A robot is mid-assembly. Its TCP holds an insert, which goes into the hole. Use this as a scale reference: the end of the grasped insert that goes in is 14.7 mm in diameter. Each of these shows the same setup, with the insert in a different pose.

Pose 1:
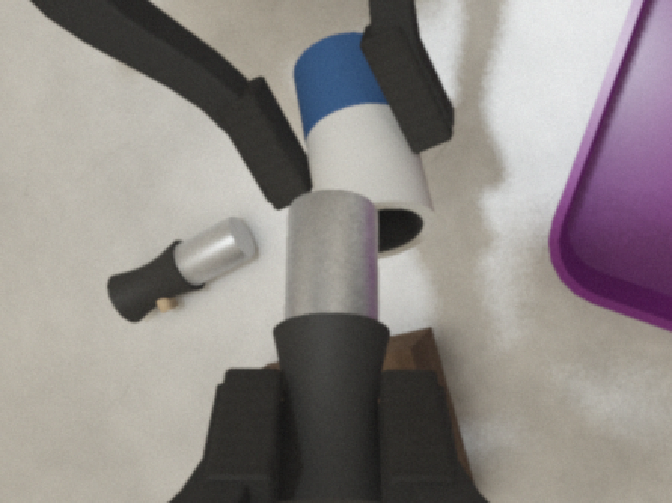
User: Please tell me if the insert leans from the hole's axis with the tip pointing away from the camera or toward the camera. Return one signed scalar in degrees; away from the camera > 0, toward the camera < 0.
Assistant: -2

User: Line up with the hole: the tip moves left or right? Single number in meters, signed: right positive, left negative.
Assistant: +0.0074
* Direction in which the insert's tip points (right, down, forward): [0.00, -0.91, 0.41]

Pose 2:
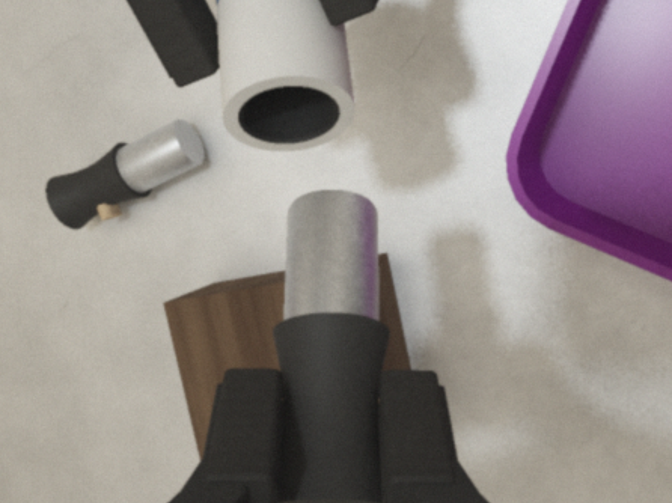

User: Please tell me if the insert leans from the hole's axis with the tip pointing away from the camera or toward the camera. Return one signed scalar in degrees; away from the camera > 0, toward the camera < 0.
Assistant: 0

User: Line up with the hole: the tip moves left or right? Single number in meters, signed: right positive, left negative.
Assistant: -0.0057
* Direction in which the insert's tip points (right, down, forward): [0.00, -0.91, 0.41]

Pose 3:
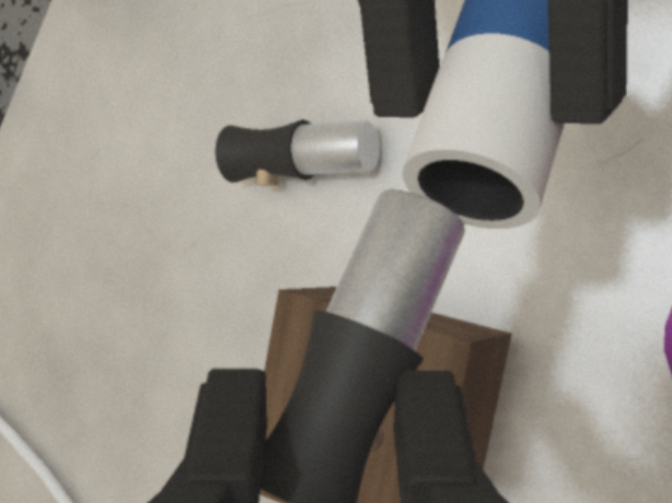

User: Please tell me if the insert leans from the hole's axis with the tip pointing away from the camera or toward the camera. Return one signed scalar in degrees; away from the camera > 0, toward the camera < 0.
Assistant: -11

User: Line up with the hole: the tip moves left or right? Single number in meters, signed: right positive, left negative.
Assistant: +0.0060
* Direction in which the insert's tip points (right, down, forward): [0.40, -0.89, 0.20]

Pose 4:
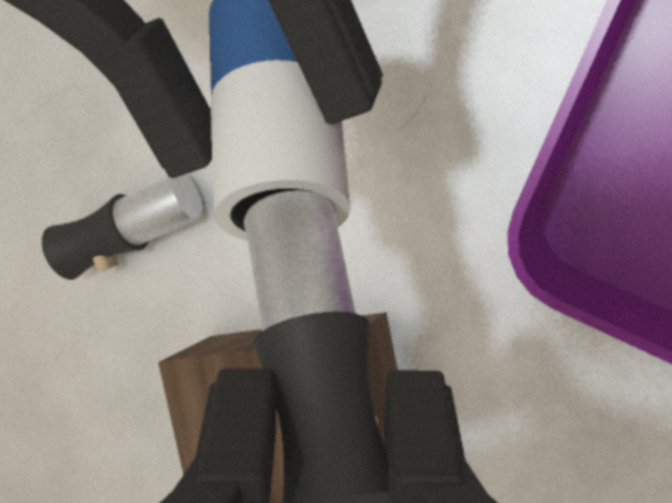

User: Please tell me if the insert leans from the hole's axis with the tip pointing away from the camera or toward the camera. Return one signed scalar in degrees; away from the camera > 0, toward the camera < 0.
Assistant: 0

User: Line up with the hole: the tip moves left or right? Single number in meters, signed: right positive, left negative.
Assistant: -0.0010
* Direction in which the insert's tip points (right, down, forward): [-0.19, -0.90, 0.39]

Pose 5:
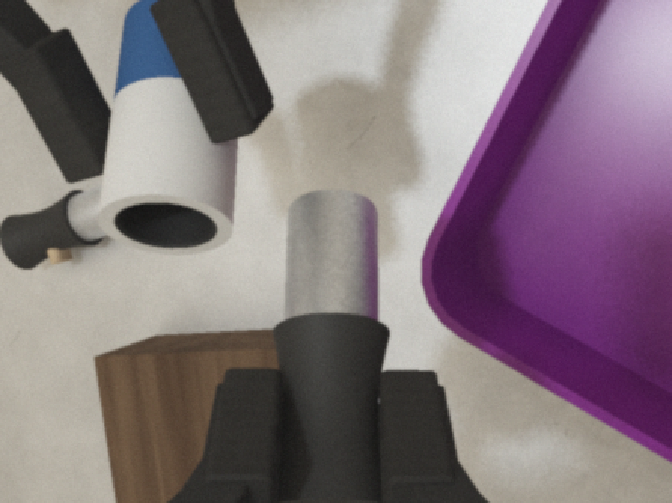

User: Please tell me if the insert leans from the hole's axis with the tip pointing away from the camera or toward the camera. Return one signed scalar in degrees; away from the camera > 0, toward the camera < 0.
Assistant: 0

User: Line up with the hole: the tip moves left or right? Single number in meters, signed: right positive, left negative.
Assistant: -0.0273
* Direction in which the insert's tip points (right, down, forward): [0.00, -0.91, 0.41]

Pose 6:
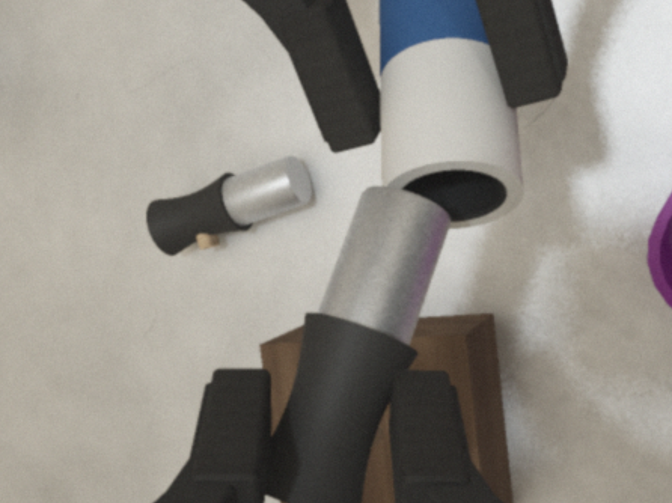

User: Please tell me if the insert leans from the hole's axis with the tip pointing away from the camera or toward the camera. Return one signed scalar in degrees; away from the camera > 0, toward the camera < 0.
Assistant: -10

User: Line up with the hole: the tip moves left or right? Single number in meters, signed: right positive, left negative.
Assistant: +0.0071
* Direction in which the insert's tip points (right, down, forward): [0.34, -0.92, 0.20]

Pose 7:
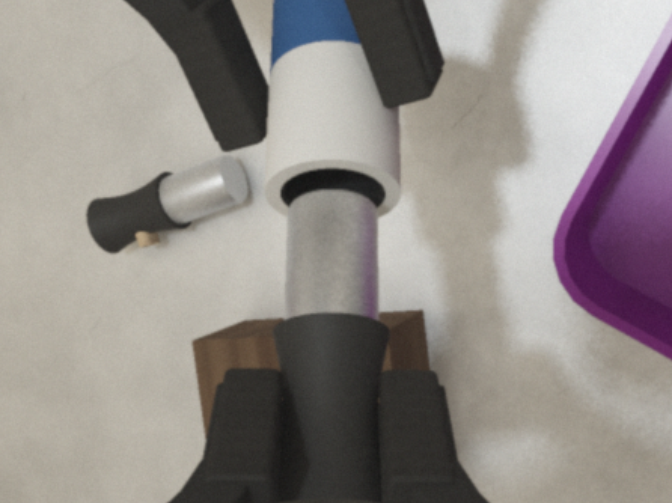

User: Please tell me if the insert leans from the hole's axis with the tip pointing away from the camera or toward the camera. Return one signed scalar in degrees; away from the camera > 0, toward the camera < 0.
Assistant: 0

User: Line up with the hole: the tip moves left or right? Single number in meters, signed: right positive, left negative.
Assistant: 0.0000
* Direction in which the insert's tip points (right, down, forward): [0.00, -0.91, 0.41]

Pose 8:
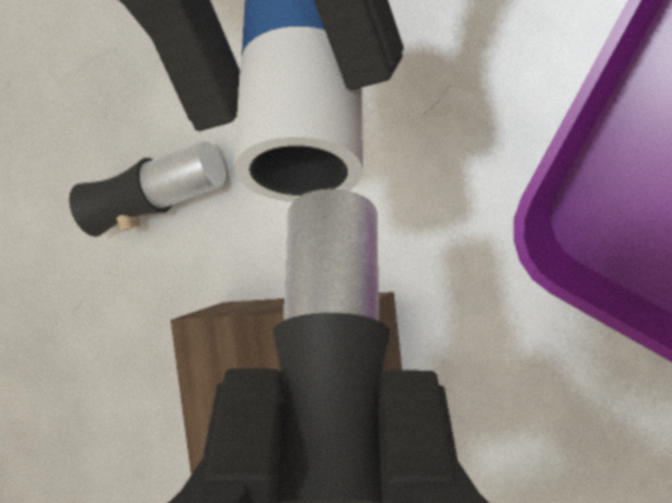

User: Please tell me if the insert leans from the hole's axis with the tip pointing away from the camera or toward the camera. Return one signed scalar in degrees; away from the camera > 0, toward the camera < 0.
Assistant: 0

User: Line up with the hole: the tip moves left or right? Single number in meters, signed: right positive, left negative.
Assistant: -0.0059
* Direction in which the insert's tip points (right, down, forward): [0.00, -0.91, 0.41]
